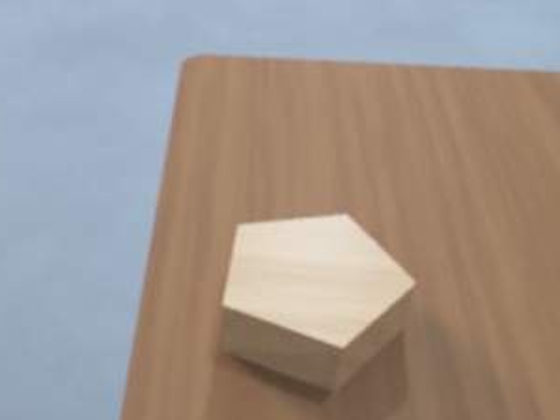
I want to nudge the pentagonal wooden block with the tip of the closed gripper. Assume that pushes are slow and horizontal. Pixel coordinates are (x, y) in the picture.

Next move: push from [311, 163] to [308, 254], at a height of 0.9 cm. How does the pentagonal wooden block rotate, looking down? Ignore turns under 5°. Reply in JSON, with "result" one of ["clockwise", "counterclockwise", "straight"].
{"result": "straight"}
